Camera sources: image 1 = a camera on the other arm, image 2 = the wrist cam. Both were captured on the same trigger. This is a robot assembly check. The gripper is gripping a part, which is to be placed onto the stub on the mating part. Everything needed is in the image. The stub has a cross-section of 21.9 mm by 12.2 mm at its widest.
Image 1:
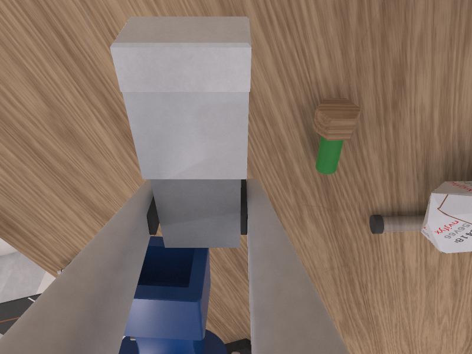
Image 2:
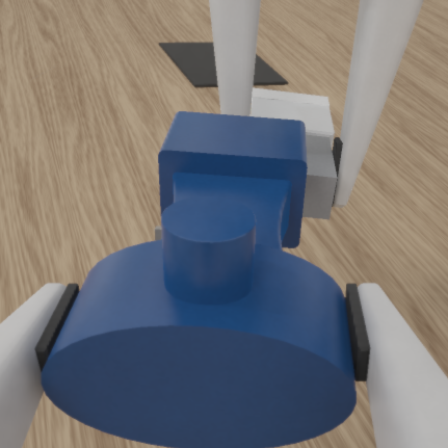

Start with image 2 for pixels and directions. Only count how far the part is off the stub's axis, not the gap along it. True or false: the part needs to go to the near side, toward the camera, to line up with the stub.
False
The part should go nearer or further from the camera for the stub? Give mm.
Further, 11.2 mm.
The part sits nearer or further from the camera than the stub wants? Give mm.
Nearer, 11.2 mm.
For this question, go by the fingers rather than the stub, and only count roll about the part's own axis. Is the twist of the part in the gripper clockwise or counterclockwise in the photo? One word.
clockwise
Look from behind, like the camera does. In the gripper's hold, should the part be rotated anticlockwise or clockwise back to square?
It should be rotated anticlockwise by 3.7 degrees.
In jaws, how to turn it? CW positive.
-3.7°
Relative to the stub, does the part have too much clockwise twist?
No.
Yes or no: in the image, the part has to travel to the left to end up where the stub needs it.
No
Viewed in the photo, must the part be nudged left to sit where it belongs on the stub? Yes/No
No
